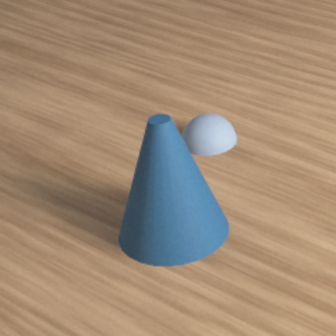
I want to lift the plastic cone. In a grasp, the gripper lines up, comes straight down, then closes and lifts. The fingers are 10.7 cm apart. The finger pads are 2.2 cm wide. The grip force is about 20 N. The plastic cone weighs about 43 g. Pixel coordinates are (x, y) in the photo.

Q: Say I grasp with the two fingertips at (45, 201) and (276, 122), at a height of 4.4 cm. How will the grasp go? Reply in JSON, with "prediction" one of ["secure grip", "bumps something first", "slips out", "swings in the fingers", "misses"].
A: {"prediction": "secure grip"}
